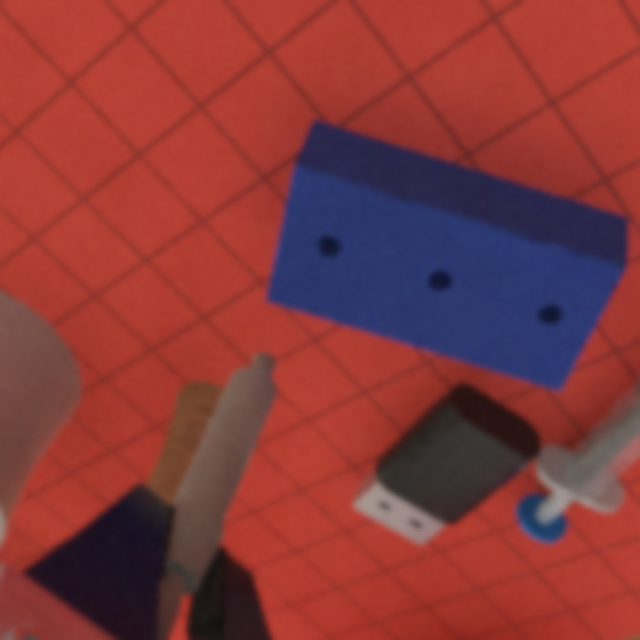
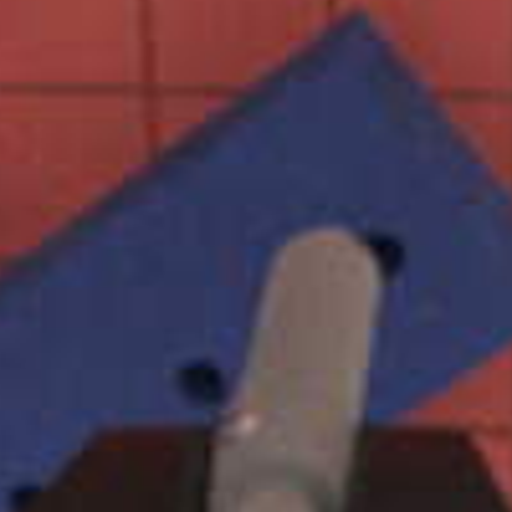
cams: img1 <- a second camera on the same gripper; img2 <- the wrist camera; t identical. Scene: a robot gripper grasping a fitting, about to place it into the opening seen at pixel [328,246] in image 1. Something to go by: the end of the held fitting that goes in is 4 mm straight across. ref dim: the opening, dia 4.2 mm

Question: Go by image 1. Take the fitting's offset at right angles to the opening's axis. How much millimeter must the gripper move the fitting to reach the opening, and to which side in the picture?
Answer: 3 mm to the right
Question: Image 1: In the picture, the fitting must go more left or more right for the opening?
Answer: More right
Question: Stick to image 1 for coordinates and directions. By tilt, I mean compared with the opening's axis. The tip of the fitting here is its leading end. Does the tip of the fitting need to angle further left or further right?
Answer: Further left
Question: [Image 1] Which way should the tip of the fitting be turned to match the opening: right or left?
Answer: Left
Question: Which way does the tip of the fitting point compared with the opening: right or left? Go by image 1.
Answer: Right
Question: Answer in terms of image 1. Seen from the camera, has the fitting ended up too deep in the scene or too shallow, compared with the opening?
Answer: Too deep
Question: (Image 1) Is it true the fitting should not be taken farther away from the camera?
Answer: Yes
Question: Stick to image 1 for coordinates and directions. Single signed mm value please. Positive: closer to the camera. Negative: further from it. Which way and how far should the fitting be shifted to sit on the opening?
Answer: 8
